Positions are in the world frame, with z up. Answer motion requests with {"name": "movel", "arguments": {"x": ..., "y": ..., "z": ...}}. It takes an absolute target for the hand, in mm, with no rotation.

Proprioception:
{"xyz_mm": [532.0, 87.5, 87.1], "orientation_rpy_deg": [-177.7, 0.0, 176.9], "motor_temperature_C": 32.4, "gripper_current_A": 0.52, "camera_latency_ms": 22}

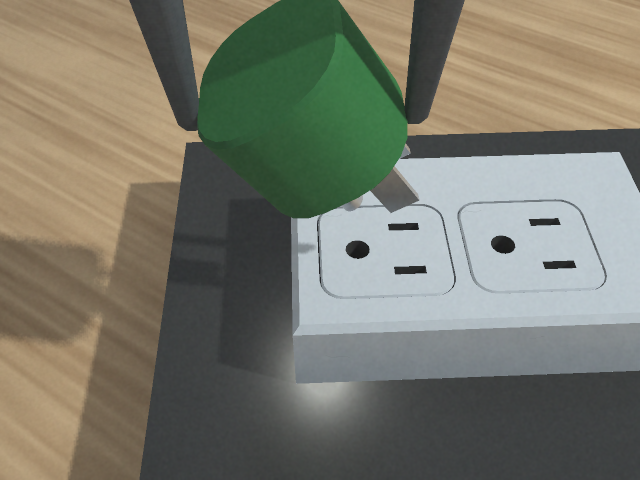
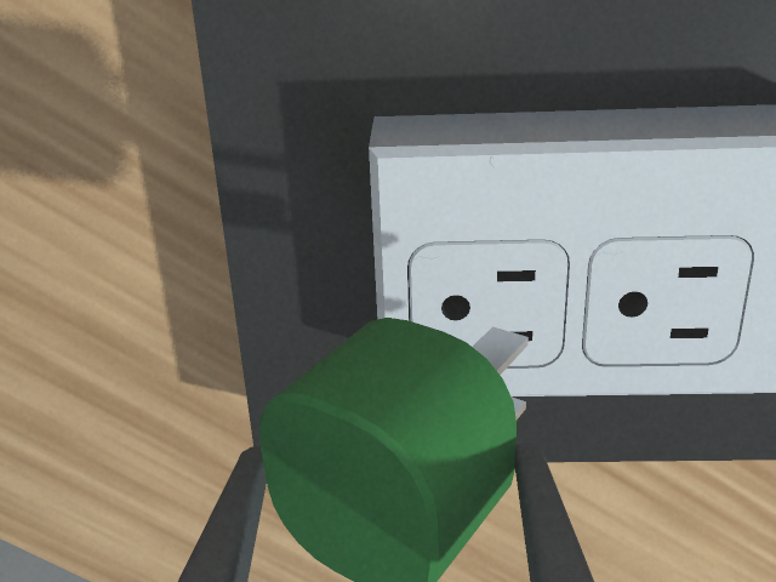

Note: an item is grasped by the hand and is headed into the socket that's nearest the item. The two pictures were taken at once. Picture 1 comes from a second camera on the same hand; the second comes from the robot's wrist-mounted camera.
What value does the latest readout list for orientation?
[-177.7, 0.0, 176.9]
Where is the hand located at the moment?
[532.0, 87.5, 87.1]
